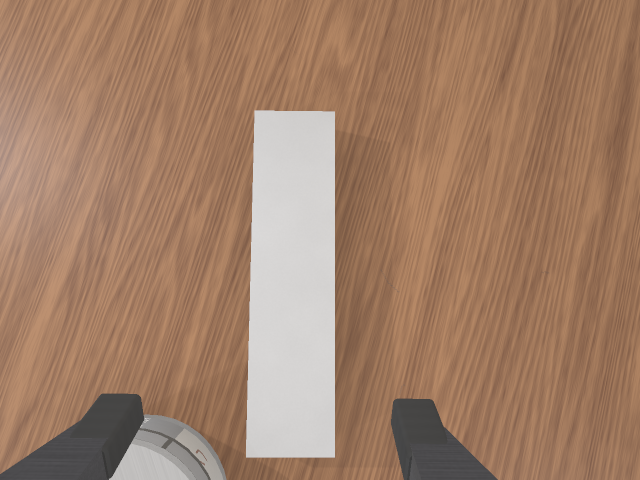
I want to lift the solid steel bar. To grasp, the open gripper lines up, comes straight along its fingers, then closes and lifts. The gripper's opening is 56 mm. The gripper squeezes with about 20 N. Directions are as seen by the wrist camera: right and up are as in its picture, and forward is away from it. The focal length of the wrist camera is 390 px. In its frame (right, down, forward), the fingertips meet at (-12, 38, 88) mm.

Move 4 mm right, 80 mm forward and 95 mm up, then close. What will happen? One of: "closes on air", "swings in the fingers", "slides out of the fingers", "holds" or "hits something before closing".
closes on air

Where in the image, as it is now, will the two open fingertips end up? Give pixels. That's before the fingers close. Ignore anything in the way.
(238, 107) and (367, 111)

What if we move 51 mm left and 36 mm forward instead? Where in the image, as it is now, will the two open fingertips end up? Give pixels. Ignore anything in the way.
(34, 358) and (211, 361)

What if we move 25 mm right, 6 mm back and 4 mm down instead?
(249, 438) and (513, 443)
